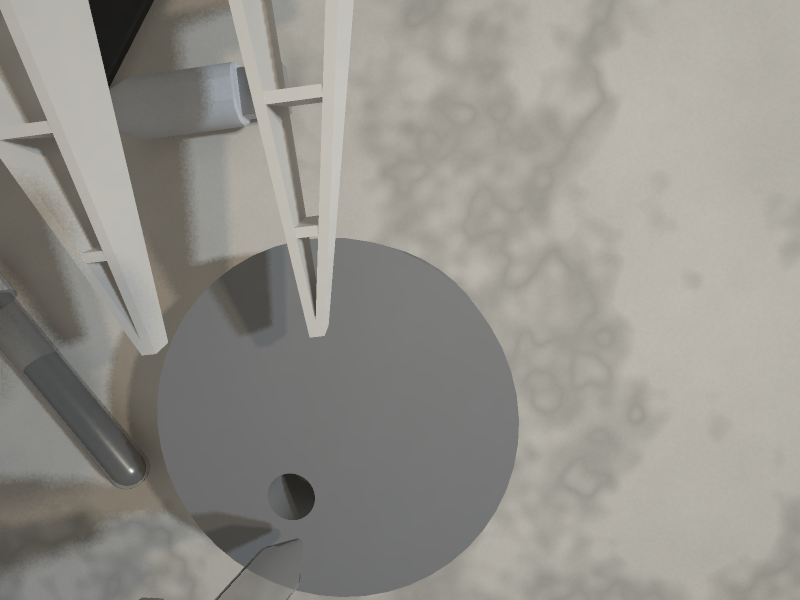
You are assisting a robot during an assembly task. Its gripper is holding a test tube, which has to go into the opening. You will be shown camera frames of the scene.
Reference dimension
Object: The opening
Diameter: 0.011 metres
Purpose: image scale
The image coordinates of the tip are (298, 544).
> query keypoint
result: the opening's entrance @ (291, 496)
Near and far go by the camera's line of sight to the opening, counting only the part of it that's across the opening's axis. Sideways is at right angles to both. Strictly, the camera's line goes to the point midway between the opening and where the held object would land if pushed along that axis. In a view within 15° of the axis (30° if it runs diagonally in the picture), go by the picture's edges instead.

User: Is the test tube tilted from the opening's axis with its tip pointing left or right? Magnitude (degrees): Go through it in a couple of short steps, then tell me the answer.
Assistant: Tip at (298, 544)
10 mm back along its center line: (273, 574)
If it were straight, that would be at (282, 574)
The difference has a component of 7.7 px left
At about 5.29 px/mm, that's 7.7 / 5.29 = 1.5 mm
Its tail end leans asin(1.5 / 10) = 9° that way, so its tip points right
Final answer: right, 9°
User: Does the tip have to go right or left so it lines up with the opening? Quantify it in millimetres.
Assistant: left, 6.4 mm
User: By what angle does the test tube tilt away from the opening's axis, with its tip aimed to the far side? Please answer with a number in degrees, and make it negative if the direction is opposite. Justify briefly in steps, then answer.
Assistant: Tip at (298, 544)
10 mm back along its center line: (273, 574)
If it were straight, that would be at (282, 574)
The difference has a component of 5.0 px to the far side
At about 4.89 px/mm, that's 5.0 / 4.89 = 1.0 mm
Its tail end leans asin(1.0 / 10) = 6° that way, so its tip points to the near side
Final answer: -6
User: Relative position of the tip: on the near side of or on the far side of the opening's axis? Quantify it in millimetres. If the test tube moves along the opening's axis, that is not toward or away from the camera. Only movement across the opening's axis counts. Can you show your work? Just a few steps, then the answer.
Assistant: Tip at (298, 544), opening at (291, 496)
Gap along the axis ≈ 8.7 mm
Pushed straight in, it lands at (309, 522)
Its miss has a component of 12.5 px to the far side
Scale that way ≈ 4.15 px/mm
Offset = 12.5 / 4.15 = 3.0 mm
Final answer: far side, 3.0 mm
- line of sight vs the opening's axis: 31°
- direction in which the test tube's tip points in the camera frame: [0.26, -0.09, 0.96]
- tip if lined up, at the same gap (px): (278, 516)
